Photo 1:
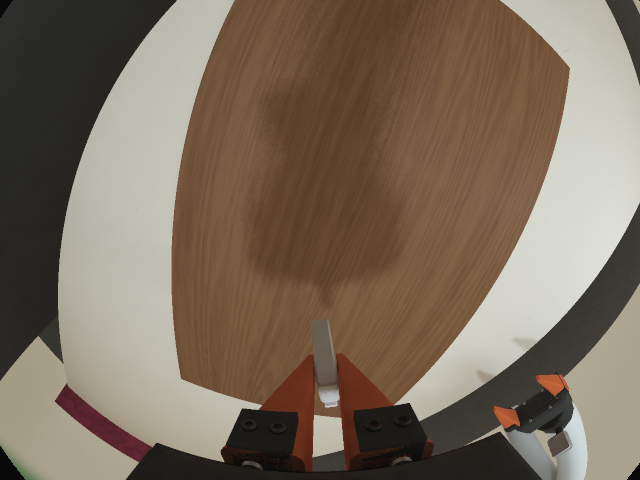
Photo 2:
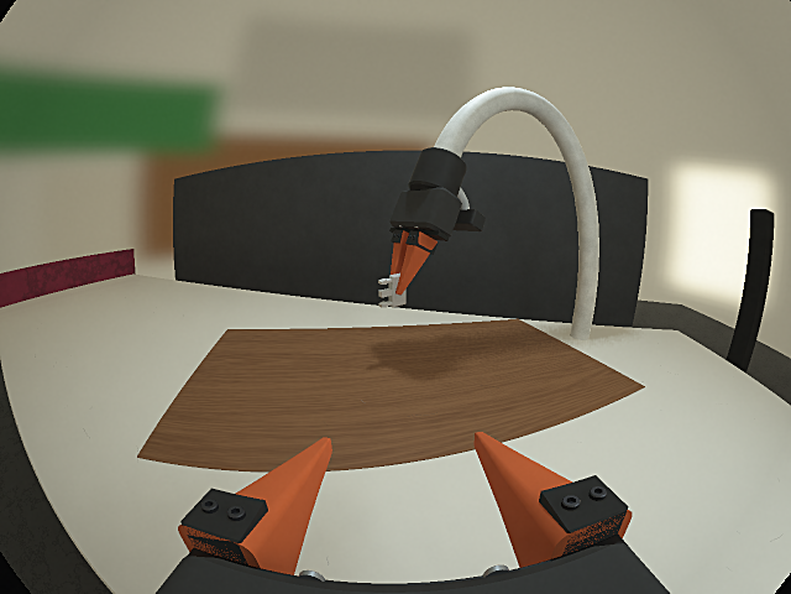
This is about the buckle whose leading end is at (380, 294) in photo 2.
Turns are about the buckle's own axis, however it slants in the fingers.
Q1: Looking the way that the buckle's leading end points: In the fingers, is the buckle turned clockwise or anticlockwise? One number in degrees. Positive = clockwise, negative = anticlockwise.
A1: -4.7
